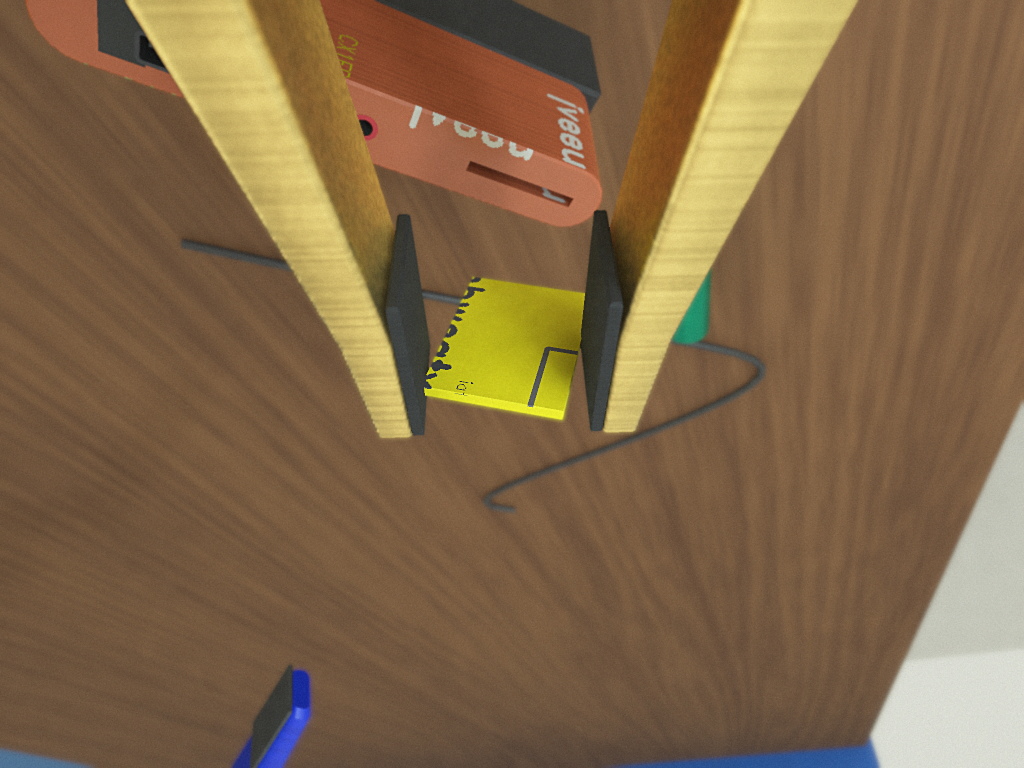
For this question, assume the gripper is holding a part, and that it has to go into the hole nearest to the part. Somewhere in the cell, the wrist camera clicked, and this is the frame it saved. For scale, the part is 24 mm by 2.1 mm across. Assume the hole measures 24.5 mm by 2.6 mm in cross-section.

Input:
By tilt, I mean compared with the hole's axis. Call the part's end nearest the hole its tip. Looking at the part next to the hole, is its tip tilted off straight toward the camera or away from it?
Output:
Its tip is tilted off away from the camera.
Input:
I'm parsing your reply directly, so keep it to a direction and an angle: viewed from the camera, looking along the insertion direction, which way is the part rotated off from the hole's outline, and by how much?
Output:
counterclockwise 24°
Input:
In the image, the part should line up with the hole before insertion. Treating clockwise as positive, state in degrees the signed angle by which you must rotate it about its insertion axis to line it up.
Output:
+24°
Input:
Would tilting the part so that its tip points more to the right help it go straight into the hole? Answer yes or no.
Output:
no
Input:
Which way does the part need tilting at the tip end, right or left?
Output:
Left
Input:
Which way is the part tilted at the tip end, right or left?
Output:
Right
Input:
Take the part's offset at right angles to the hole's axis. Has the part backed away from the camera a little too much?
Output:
Yes
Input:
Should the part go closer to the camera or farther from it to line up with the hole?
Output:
Closer
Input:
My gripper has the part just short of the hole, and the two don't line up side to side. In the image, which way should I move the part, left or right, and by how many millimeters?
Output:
Left, 1.0 mm
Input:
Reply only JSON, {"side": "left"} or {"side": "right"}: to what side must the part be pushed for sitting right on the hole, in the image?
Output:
{"side": "left"}
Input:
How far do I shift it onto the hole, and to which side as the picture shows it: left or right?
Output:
1.0 mm to the left
